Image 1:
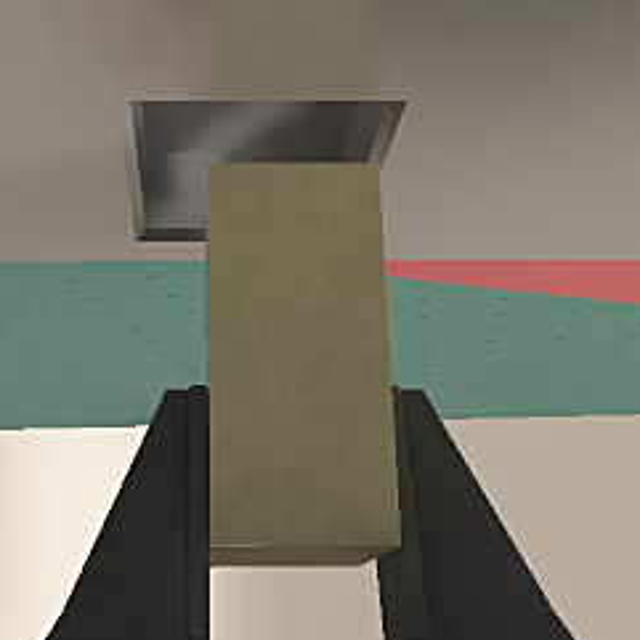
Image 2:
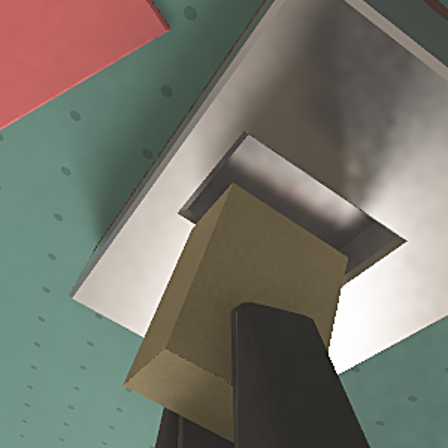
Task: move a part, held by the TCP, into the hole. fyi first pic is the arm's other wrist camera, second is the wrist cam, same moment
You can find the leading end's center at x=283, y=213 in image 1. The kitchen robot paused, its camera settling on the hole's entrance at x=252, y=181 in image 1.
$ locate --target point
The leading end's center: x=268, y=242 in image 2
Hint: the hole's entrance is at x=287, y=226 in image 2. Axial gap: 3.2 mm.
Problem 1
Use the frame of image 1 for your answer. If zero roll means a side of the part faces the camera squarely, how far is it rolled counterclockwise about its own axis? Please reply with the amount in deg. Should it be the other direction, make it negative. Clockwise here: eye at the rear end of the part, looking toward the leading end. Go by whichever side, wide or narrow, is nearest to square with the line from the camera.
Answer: -5

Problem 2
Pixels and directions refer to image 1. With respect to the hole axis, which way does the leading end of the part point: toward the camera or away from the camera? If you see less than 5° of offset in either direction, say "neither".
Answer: neither

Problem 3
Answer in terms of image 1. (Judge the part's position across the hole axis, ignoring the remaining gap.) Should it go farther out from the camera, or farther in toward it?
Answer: Farther in toward the camera, 1.7 mm.

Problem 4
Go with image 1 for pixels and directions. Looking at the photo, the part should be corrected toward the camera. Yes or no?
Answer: Yes

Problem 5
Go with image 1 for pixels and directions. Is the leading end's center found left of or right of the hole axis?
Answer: Right

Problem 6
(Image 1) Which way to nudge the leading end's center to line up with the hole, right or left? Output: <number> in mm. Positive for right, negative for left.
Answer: -3.4
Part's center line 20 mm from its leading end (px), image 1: x=288, y=391
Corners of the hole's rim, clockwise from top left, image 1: x=129, y=107, x=391, y=107, x=345, y=237, x=145, y=237
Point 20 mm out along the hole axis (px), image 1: x=255, y=357
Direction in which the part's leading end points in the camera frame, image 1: [0.00, -0.95, 0.30]
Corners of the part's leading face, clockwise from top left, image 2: x=233, y=182, x=348, y=257, x=298, y=294, x=191, y=229
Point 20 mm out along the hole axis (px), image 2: x=264, y=304
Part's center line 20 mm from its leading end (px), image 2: x=242, y=322
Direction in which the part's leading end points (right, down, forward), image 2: [0.25, -0.74, 0.62]
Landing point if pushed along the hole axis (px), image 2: x=271, y=231
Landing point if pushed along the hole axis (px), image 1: x=282, y=186

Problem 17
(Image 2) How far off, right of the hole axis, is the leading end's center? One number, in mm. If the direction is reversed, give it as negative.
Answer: -2.7

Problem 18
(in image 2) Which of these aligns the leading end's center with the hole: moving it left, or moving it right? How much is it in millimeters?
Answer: Right, 2.7 mm
